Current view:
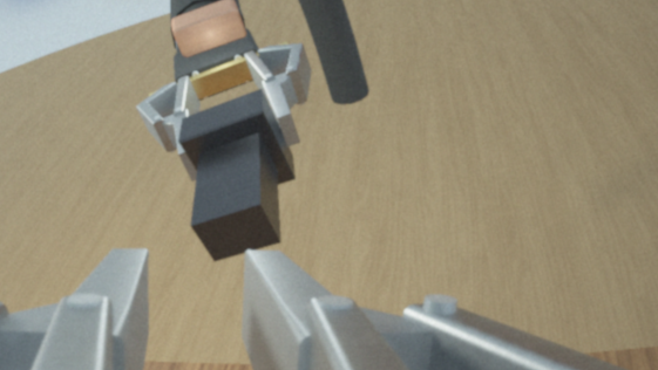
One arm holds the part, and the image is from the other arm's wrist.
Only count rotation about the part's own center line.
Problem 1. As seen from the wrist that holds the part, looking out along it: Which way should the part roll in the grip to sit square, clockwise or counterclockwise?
Counterclockwise
